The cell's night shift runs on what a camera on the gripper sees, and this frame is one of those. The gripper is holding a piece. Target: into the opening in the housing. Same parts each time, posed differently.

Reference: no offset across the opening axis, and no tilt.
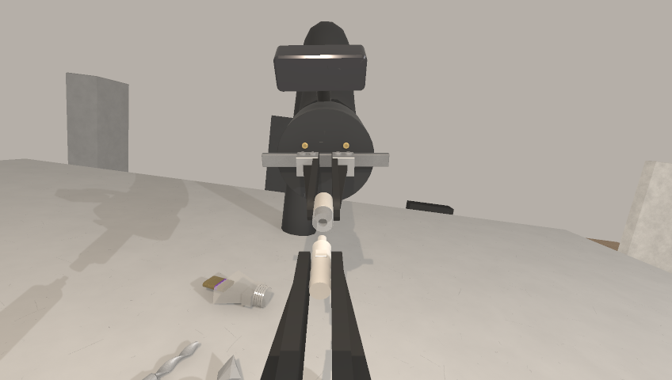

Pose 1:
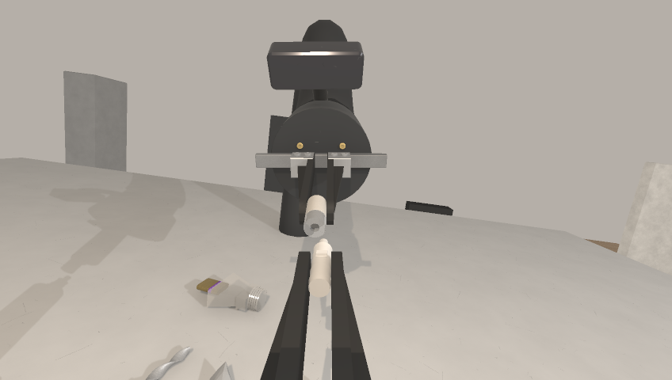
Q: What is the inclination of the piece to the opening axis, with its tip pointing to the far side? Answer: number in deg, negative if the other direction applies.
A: 5

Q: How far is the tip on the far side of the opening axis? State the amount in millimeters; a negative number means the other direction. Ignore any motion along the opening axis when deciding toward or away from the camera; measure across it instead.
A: 3.1

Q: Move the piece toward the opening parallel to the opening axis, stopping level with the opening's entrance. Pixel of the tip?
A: x=323, y=234

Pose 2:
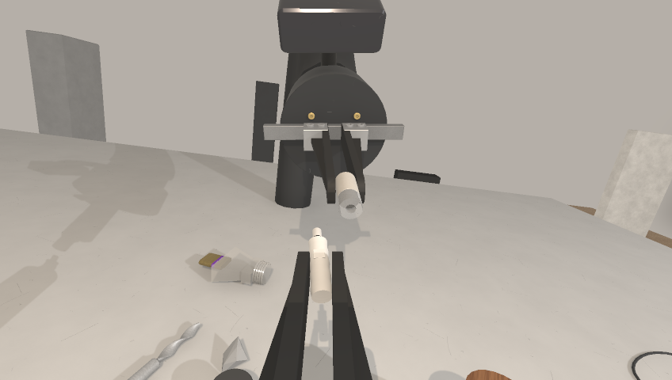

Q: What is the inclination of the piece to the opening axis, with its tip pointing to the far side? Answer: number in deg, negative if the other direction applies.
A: -7

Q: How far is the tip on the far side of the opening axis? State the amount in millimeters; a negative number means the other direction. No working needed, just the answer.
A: 8.6

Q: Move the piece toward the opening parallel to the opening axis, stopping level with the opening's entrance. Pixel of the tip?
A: x=316, y=229

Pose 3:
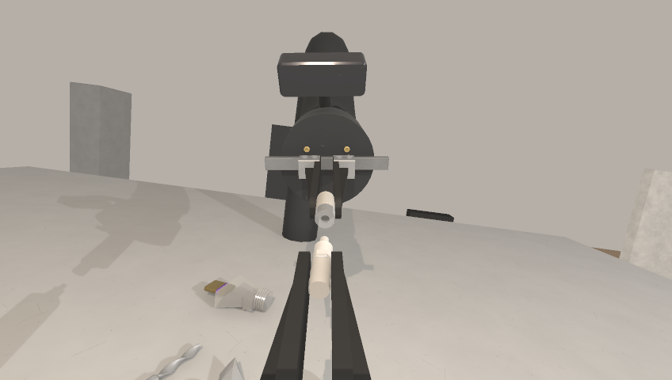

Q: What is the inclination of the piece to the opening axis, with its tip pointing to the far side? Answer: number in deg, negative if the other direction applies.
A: 0

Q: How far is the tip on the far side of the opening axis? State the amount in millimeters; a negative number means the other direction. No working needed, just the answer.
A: 0.0

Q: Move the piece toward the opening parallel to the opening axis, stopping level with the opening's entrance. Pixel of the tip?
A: x=325, y=219

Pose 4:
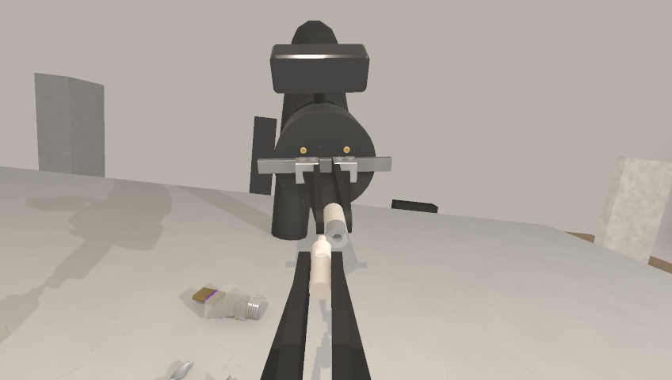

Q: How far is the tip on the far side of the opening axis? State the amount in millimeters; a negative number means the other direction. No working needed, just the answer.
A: -0.8

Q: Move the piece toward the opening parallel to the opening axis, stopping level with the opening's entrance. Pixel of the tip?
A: x=322, y=238

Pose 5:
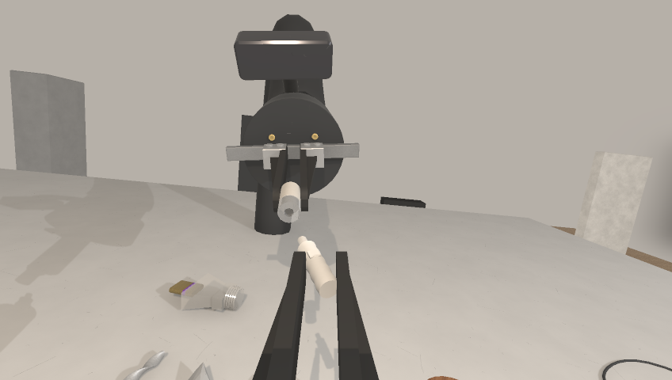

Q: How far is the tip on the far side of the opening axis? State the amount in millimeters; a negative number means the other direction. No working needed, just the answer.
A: 7.6

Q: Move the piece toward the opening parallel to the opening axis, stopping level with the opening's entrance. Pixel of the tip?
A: x=301, y=228

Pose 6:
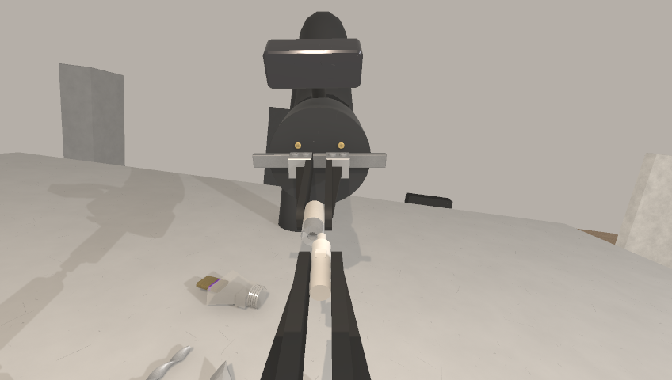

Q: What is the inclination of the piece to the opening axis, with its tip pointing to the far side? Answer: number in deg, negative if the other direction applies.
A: -2

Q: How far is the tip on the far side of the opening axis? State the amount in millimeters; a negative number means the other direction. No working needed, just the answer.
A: -2.0

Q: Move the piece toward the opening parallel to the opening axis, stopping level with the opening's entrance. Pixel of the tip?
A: x=321, y=232

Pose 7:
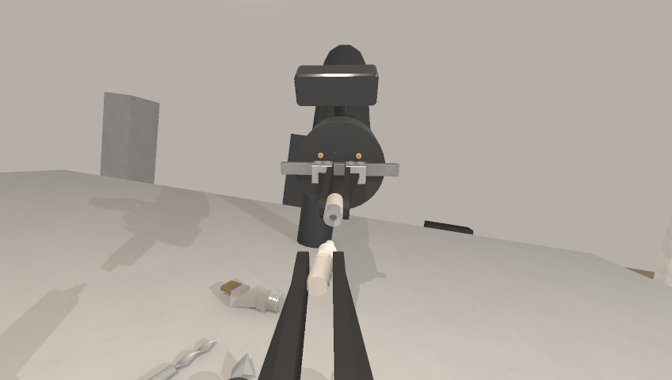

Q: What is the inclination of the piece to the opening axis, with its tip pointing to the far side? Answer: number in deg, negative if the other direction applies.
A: 4

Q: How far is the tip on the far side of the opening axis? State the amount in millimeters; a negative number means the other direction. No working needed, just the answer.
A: -1.5

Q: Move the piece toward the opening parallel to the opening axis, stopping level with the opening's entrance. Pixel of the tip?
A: x=333, y=215
